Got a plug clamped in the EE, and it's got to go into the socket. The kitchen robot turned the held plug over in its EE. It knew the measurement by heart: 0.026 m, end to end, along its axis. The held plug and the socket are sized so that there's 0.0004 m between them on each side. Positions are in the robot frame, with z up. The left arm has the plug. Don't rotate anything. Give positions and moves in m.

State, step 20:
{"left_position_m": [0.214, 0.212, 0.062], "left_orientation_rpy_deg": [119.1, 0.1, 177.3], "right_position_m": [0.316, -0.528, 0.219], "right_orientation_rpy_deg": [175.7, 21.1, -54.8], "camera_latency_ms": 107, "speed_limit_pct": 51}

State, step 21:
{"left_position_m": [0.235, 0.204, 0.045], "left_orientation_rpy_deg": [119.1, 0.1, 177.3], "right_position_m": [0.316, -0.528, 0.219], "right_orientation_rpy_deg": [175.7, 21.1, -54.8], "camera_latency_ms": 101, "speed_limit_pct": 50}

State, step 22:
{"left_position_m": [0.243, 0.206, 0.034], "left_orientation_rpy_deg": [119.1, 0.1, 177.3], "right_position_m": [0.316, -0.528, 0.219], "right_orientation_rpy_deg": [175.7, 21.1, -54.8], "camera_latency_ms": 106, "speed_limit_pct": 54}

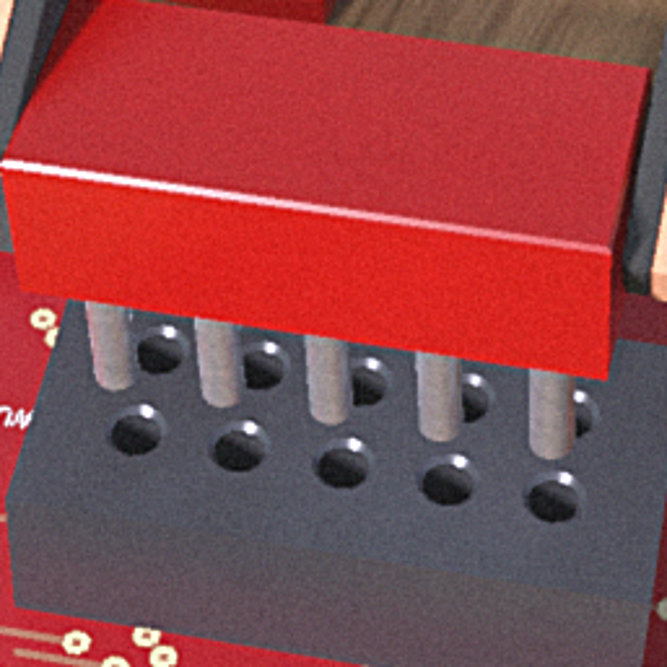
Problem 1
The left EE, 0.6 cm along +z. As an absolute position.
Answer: [0.243, 0.206, 0.040]
